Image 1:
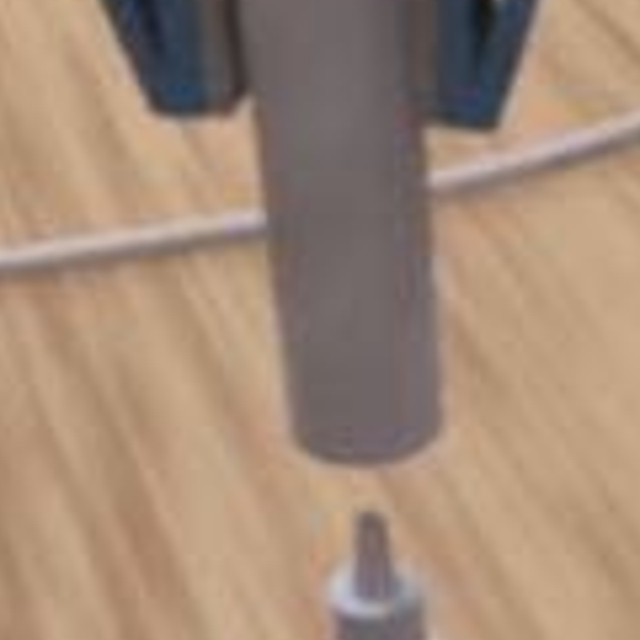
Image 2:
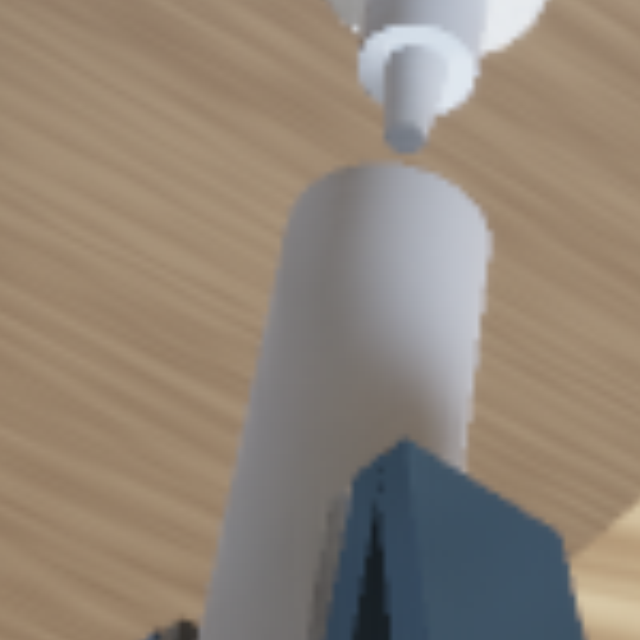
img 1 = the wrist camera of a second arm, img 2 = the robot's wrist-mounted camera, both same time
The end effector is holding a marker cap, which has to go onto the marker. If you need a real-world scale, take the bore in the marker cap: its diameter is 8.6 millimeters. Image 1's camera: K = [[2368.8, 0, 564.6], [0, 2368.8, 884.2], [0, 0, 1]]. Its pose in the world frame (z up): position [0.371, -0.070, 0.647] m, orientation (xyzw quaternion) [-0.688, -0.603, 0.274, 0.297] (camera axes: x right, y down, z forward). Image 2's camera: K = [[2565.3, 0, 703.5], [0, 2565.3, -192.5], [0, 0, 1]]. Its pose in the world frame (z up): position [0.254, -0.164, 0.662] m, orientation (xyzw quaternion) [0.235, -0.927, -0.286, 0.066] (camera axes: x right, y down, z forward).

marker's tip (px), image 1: (369, 519)
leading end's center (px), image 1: (366, 428)
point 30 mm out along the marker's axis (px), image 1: (335, 131)
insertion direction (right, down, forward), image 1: [0.02, 0.74, 0.67]
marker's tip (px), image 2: (405, 138)
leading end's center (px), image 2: (388, 235)
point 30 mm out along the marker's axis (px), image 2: (337, 553)
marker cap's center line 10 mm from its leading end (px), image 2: (366, 368)
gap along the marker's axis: 7.7 mm
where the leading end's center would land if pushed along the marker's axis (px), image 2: (403, 143)
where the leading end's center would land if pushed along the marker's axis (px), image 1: (373, 518)
